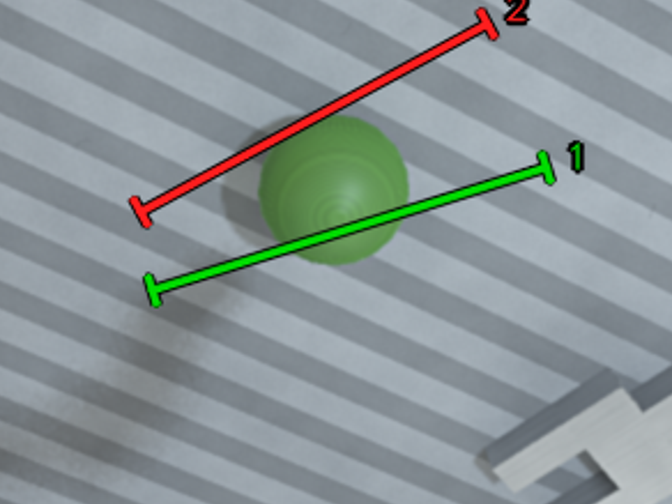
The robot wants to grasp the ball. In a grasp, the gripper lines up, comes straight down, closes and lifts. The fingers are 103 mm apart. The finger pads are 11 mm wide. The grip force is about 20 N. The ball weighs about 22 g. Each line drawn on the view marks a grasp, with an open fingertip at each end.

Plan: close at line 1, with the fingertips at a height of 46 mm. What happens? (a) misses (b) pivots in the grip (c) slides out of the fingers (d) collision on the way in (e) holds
a
